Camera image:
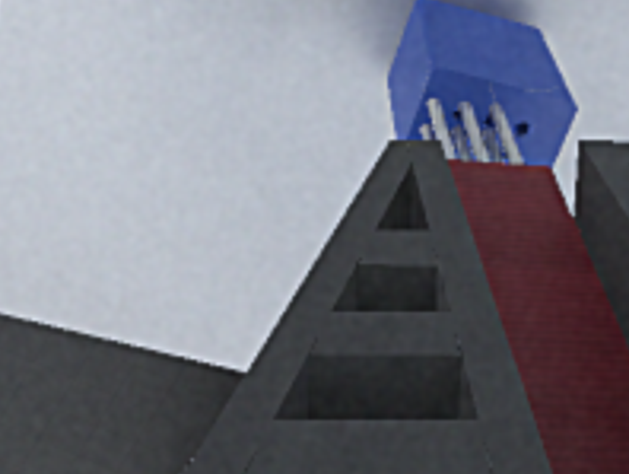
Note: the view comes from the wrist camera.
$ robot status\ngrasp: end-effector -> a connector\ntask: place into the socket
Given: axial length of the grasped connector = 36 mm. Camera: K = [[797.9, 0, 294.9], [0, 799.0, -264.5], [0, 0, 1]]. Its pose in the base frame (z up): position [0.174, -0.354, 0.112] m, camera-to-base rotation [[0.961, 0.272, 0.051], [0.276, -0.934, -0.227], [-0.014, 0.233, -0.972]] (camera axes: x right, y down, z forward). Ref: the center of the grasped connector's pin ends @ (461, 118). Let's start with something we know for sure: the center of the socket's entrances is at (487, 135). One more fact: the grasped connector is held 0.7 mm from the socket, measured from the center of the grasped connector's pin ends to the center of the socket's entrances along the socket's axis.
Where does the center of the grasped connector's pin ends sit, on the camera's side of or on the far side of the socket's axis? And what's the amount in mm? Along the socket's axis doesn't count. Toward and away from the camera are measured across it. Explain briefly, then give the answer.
Tip at (461, 118), socket at (487, 135)
Gap along the axis ≈ 0.7 mm
Pushed straight in, it lands at (459, 113)
Its miss has a component of 27.3 px towards the camera
Scale that way ≈ 7.74 px/mm
Offset = 27.3 / 7.74 = 3.5 mm
=> 3.5 mm to the camera's side
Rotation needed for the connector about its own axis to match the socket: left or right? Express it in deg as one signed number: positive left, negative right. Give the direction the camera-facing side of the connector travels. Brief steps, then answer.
Across its tip, its midline runs from (426, 115) to (495, 121)
Matched to the socket, that would run from (427, 112) to (494, 124)
So it's rolled about 7° left
=> -7
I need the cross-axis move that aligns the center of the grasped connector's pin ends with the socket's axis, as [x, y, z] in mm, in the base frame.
[3.8, -1.7, 0.0]
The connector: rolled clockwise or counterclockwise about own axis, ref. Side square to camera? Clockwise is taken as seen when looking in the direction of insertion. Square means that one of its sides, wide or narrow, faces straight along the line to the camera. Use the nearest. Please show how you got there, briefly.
Across its tip, its midline runs from (426, 115) to (495, 121)
Square to the camera, that would run from (426, 128) to (496, 108)
So it's rolled about 27° clockwise
=> clockwise
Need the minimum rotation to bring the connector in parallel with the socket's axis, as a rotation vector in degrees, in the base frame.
[-5, -6, 0]
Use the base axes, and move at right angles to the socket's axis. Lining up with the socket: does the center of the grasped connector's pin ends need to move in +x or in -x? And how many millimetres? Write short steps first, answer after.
Move right ≈ 2.3 mm, along [0.84, 0.54, 0.00]
Move away from the camera ≈ 3.5 mm, along [0.54, -0.84, 0.00]
x: 2.3 × 0.84 + 3.5 × 0.54 = 3.8 mm
=> 3.8 mm +x
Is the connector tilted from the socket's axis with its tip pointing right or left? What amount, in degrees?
2° left
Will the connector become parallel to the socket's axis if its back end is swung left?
yes
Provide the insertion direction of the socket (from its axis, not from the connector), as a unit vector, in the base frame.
[0.00, 0.00, -1.00]
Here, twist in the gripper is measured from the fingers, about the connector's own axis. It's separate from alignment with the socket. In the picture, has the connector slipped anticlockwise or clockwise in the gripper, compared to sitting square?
clockwise
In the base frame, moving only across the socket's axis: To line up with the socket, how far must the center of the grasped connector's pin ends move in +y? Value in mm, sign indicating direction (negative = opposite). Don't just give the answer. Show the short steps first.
Move right ≈ 2.3 mm, along [0.84, 0.54, 0.00]
Move away from the camera ≈ 3.5 mm, along [0.54, -0.84, 0.00]
y: 2.3 × 0.54 + 3.5 × -0.84 = -1.7 mm
=> -1.7
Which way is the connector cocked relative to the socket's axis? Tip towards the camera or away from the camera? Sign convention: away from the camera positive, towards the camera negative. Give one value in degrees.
-7
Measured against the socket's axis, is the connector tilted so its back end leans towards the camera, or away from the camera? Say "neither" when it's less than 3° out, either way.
away
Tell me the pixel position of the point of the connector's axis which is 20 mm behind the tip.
(520, 301)
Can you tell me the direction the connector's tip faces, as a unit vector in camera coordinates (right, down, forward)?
[-0.06, -0.34, 0.94]
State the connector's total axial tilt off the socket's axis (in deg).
8
